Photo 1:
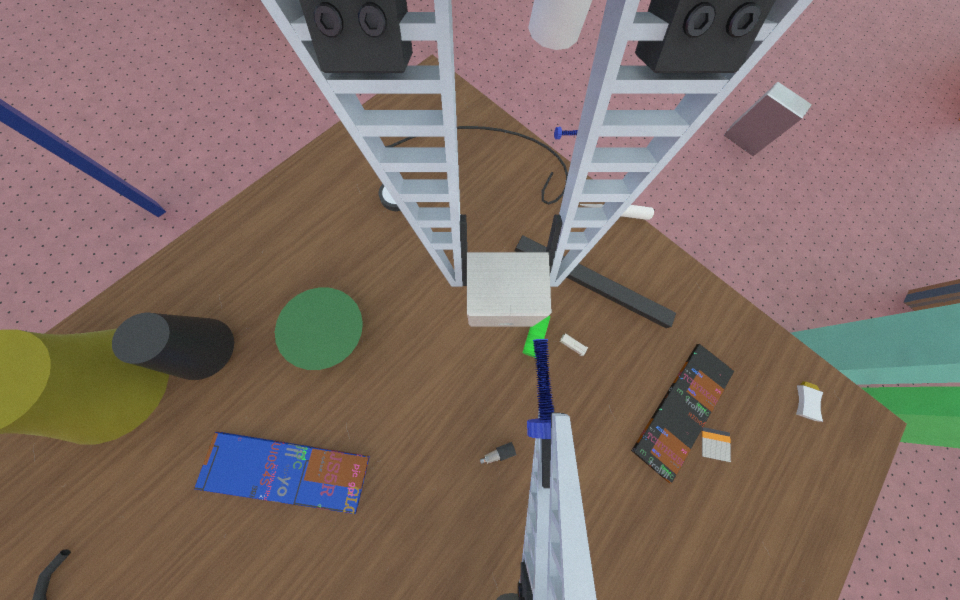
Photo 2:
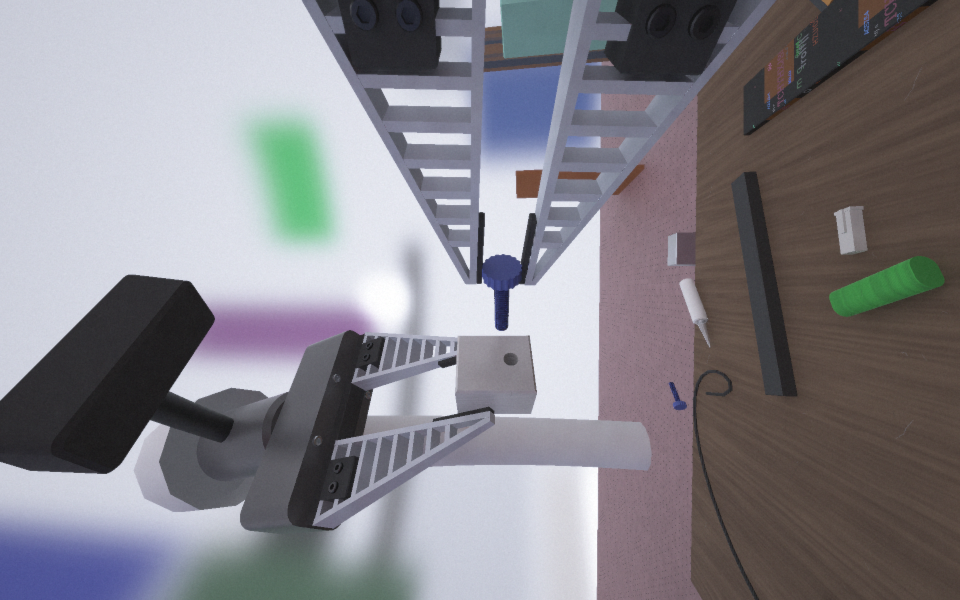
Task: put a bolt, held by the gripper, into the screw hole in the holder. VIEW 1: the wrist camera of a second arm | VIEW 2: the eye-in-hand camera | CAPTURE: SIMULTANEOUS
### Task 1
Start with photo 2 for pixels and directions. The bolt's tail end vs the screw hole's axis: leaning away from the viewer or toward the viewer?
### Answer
Away
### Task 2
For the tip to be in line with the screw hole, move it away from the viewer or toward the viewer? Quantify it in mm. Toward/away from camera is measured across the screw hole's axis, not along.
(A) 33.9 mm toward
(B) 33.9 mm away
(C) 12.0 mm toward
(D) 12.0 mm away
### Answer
C
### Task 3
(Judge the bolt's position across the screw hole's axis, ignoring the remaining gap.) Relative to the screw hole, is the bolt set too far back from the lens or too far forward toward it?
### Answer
Too far back from the lens, 12.0 mm.
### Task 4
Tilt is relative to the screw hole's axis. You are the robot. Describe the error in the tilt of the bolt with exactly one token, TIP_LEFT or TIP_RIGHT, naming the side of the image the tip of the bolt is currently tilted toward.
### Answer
TIP_RIGHT
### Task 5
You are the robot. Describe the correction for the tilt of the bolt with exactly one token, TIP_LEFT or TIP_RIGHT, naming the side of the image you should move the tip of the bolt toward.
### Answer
TIP_LEFT
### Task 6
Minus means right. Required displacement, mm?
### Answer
-5.3 mm
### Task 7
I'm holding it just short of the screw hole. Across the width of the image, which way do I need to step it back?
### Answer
To the right.
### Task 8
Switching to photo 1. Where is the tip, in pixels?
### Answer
(540, 339)
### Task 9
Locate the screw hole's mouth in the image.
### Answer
(506, 324)
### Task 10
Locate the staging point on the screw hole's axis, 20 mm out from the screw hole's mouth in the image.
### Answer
(507, 376)
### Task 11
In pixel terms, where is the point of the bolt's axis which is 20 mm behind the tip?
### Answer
(544, 394)
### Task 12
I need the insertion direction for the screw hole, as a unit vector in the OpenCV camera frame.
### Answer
[0.00, -0.98, 0.20]
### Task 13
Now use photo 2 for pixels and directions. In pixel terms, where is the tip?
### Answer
(501, 326)
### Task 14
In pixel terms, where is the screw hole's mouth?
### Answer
(510, 359)
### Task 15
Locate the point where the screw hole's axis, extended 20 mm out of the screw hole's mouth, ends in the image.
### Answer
(514, 331)
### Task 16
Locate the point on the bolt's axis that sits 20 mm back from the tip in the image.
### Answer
(501, 294)
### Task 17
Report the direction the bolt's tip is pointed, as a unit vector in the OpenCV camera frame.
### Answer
[0.06, 0.68, 0.73]
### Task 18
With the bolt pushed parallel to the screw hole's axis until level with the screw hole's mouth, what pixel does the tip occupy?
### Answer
(500, 334)
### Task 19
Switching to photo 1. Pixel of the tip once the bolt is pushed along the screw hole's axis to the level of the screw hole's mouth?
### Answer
(539, 323)
